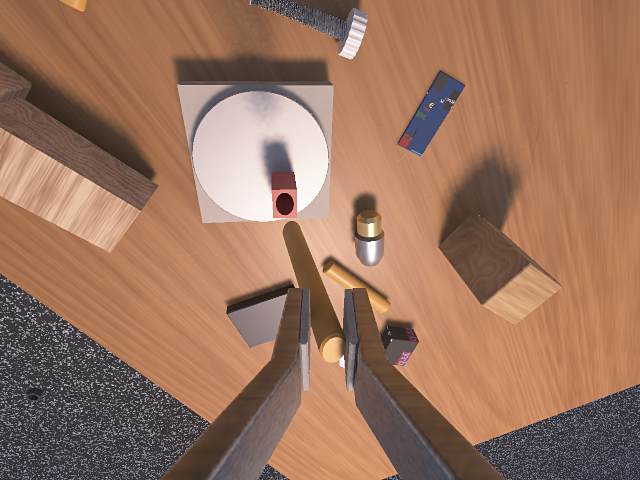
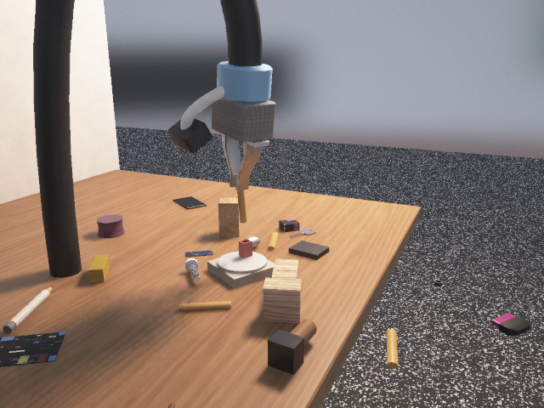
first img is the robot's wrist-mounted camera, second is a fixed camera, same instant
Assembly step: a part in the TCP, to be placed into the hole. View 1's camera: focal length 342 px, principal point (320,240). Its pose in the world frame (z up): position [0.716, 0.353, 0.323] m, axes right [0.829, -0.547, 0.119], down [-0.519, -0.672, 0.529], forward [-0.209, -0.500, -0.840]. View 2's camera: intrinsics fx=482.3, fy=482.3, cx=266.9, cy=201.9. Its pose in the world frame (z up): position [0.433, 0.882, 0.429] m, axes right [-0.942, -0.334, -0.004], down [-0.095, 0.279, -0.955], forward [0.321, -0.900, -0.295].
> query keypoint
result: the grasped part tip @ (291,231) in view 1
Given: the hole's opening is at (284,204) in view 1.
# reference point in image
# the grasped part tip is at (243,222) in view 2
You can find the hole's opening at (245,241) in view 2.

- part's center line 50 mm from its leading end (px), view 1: (322,317)
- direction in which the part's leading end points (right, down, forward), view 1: [-0.25, -0.51, 0.82]
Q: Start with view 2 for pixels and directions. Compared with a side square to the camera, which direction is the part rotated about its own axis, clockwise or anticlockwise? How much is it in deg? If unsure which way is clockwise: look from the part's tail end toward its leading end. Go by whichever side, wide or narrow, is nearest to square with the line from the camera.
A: Can't tell exactly from this view: probably between 9 degrees clockwise and 51 degrees anticlockwise. I'd look again from closer, or from another side.
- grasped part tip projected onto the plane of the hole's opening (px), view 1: (288,202)
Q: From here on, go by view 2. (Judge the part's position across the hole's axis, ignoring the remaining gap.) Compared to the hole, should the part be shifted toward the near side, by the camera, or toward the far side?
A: Toward the near side, 1.0 mm.
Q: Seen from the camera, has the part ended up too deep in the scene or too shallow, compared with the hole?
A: Too deep
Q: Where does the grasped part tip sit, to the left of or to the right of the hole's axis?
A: left
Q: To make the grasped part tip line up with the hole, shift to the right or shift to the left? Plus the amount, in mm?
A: right, 1.9 mm
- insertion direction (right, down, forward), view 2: [0.00, 0.96, 0.30]
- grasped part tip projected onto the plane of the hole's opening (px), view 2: (244,240)
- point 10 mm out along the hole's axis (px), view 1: (285,213)
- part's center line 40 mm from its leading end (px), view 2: (241,194)
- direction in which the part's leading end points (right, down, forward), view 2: [0.08, 0.98, 0.20]
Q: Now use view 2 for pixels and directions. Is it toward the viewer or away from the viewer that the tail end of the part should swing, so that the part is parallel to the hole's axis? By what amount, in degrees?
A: toward, 6 degrees
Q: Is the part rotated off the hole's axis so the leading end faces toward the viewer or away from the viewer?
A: toward
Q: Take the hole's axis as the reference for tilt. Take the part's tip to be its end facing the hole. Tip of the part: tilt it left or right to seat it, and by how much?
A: Left by 4°
